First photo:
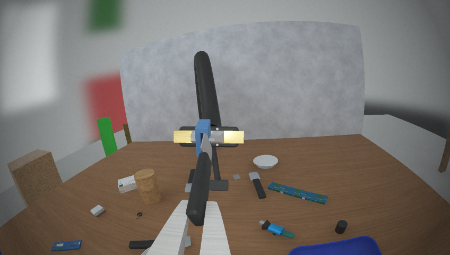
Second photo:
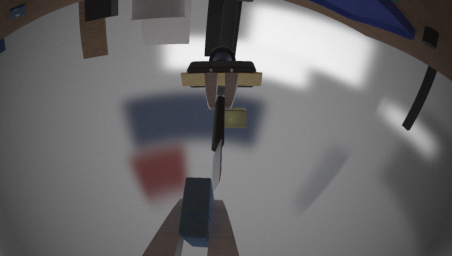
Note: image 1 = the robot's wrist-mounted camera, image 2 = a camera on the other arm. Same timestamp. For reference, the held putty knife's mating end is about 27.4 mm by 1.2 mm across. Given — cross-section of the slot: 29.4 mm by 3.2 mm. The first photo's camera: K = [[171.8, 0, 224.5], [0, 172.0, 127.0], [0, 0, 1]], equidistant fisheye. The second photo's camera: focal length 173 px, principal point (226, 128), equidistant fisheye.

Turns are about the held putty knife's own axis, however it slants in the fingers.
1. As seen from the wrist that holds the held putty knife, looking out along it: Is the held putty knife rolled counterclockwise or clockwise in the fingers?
Counterclockwise
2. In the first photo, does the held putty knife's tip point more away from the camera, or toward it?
Away
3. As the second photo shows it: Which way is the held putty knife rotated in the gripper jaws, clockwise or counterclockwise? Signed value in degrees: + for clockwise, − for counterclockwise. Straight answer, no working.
18
